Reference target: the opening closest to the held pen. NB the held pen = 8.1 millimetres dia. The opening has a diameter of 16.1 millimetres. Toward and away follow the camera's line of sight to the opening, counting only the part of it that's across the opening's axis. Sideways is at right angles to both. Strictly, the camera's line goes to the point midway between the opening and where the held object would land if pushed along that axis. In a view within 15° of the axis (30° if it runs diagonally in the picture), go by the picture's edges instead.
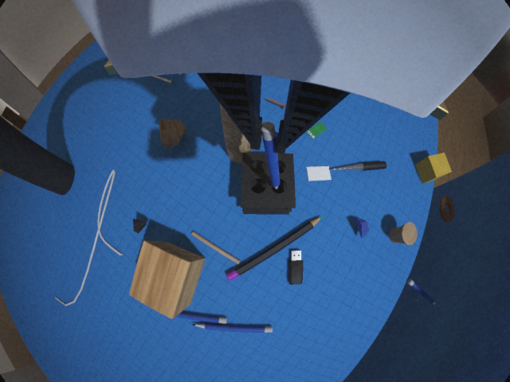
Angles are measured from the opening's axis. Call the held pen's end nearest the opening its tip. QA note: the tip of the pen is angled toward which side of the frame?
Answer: Right

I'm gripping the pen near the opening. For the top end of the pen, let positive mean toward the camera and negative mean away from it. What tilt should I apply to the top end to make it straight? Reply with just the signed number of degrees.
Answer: 2

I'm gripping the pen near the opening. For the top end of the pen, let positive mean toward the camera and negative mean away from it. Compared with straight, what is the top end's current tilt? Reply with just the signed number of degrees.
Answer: -2

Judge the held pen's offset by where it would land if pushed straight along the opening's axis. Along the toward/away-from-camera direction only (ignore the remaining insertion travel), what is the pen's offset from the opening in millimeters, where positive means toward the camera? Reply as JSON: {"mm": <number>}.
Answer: {"mm": 5.0}

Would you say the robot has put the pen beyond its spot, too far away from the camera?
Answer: No

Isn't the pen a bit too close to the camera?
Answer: Yes
